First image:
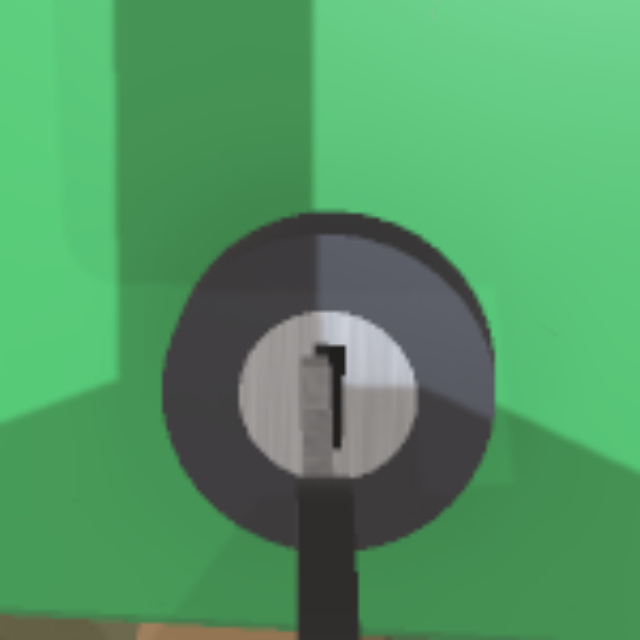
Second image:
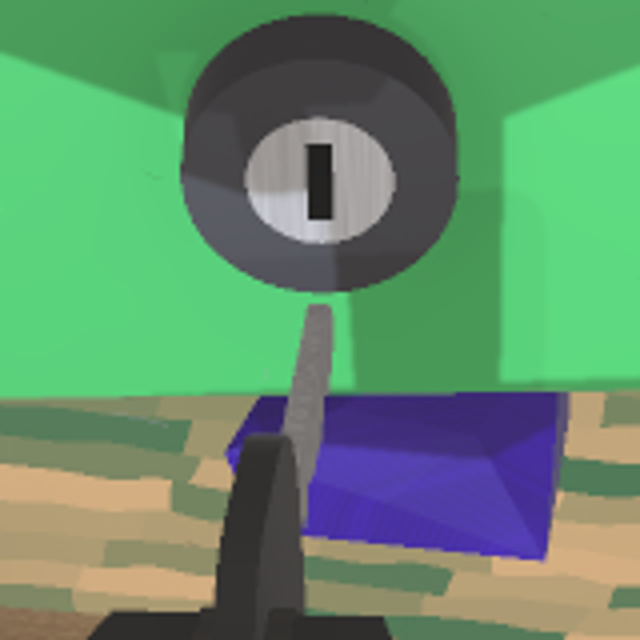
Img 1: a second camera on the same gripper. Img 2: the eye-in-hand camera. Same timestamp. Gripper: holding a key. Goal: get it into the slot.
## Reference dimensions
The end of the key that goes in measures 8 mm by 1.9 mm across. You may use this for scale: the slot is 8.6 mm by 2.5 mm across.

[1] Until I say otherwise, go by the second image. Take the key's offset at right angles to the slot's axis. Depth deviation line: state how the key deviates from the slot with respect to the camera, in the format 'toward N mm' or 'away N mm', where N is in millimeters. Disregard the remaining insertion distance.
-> away 6.3 mm
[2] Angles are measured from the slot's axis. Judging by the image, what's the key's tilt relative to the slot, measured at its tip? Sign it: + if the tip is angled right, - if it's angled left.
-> 5.0°
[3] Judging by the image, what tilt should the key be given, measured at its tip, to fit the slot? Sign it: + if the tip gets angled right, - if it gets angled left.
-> -5.0°
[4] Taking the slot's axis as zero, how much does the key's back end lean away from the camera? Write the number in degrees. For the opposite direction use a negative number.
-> -8.6
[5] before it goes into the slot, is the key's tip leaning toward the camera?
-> no
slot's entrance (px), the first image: (327, 396)
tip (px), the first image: (315, 371)
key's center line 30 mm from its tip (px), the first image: (320, 596)
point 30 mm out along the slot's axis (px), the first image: (300, 539)
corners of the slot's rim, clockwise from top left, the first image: (313, 343), (345, 345), (342, 449), (310, 447)
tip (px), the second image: (323, 325)
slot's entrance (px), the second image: (320, 182)
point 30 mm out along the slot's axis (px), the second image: (315, 391)
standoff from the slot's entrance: 13.4 mm
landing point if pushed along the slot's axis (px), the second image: (325, 236)
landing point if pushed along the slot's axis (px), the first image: (326, 319)
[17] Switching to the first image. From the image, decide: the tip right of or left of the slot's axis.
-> left
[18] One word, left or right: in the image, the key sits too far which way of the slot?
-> left
